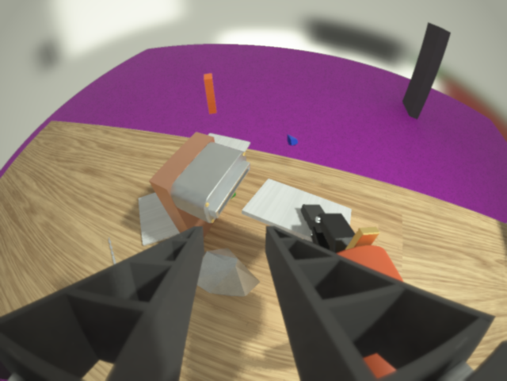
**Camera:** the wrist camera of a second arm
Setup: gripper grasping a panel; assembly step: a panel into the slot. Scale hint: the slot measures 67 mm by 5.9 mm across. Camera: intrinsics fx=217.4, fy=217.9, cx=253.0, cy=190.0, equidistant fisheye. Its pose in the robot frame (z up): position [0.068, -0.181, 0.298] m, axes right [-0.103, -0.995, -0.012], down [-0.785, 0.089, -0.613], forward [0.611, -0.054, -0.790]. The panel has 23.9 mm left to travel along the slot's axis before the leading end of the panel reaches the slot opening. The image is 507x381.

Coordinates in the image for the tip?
x=256, y=194

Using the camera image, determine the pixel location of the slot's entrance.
x=234, y=188

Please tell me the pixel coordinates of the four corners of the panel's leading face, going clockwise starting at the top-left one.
x=268, y=178, x=267, y=181, x=241, y=213, x=241, y=210

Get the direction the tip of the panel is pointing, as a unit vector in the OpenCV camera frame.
[-0.90, -0.34, 0.28]

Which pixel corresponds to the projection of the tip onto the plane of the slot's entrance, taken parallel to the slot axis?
x=235, y=186

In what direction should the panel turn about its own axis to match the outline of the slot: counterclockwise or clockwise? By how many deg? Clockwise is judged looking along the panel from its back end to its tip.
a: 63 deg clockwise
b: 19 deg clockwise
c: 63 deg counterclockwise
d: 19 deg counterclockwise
d

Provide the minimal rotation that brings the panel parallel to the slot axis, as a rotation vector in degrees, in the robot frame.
[0, 0, 0]

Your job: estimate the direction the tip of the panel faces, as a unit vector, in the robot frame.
[0.53, 0.85, 0.00]
